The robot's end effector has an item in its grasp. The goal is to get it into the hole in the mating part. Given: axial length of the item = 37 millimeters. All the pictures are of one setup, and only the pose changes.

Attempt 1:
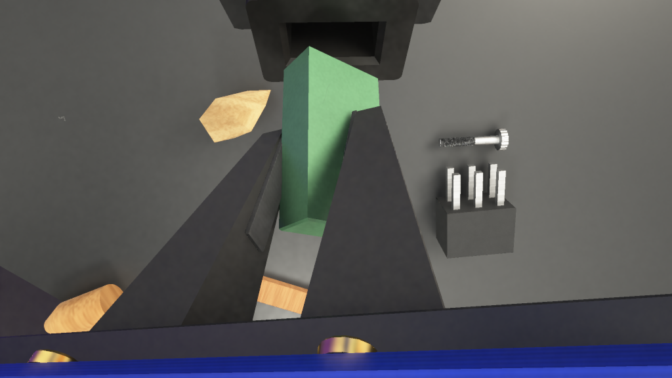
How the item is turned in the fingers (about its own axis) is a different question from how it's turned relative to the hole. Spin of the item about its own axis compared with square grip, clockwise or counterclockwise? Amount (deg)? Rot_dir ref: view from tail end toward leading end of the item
31.1 degrees counterclockwise
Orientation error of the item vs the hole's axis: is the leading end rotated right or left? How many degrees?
0.4 degrees right

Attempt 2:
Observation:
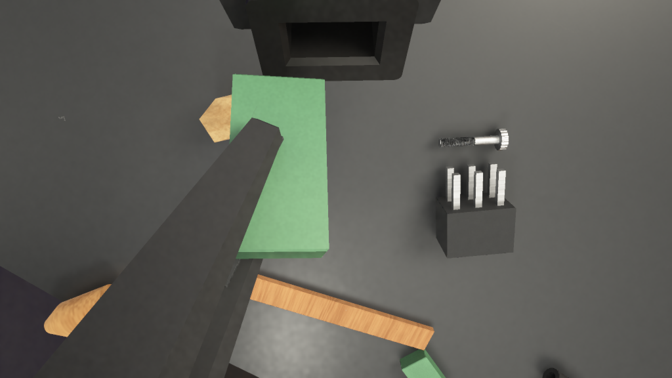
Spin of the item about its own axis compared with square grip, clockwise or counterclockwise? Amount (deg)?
8.5 degrees clockwise
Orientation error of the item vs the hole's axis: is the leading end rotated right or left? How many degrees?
0.9 degrees left
